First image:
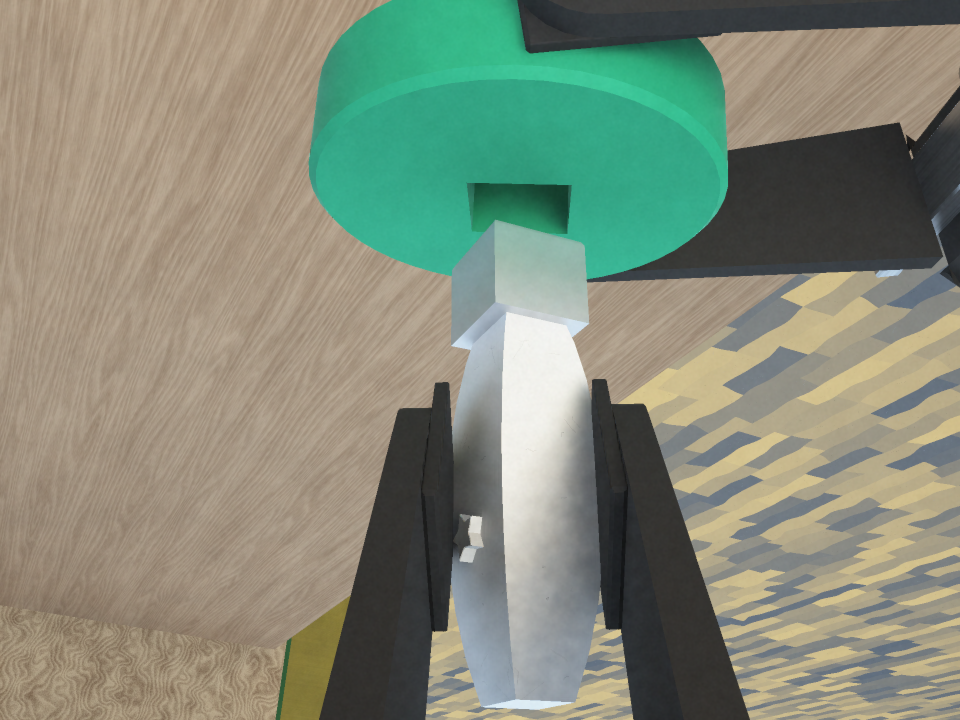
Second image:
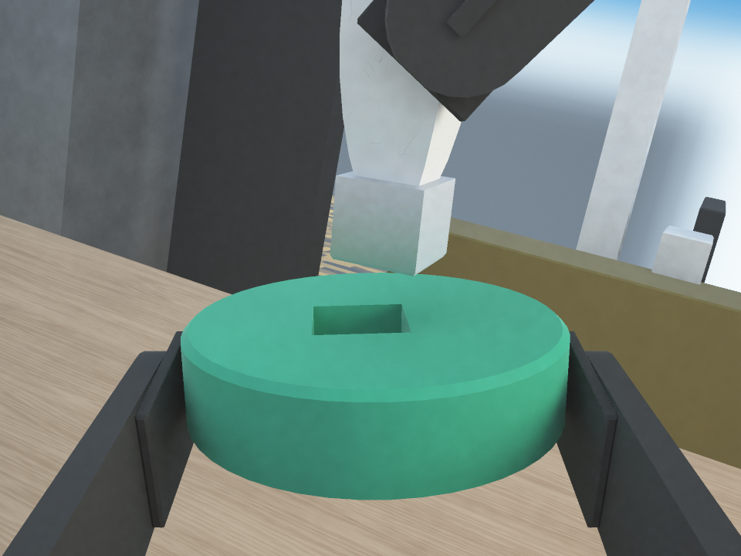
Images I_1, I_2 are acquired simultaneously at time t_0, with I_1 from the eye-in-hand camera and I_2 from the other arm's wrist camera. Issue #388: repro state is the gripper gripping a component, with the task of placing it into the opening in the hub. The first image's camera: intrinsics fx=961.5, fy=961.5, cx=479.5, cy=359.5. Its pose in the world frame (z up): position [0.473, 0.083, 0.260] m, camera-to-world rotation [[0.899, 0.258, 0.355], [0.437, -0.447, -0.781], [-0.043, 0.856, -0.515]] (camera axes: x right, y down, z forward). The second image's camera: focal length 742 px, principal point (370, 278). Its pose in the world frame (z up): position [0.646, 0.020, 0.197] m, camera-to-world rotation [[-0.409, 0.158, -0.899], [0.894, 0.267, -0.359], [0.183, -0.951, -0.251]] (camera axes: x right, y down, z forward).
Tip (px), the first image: (516, 254)
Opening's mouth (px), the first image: (519, 209)
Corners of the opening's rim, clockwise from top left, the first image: (466, 182), (571, 185), (567, 234), (471, 231)
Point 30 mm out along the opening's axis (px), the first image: (512, 380)
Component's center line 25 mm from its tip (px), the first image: (520, 400)
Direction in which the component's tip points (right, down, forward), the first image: [0.00, -0.90, 0.43]
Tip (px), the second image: (389, 257)
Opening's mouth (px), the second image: (359, 318)
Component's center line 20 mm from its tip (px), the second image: (401, 142)
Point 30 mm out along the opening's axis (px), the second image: (356, 147)
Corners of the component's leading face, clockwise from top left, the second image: (332, 259), (368, 241), (443, 256), (413, 276)
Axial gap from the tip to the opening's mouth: 11 mm
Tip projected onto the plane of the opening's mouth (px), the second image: (389, 317)
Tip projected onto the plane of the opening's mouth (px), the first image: (519, 193)
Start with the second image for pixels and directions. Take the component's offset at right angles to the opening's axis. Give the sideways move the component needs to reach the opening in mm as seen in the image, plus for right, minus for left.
-5 mm
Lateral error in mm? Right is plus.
5 mm
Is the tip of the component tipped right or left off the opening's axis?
Left
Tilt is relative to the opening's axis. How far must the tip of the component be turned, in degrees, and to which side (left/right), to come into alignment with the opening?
6 degrees, right
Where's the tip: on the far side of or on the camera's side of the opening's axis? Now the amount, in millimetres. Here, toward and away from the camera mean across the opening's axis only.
0 mm
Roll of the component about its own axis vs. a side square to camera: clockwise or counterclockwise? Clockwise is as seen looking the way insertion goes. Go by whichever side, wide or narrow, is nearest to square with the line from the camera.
Clockwise
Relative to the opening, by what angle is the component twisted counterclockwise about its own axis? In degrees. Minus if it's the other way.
-28
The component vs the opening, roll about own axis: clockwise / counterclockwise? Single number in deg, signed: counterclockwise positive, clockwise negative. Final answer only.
-28
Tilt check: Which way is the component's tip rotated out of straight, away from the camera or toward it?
The tip is rotated 3° away from the camera.
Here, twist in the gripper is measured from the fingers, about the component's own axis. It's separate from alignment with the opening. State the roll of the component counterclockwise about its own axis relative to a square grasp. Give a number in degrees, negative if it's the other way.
-28
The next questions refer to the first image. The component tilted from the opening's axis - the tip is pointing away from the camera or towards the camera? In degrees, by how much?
5° away
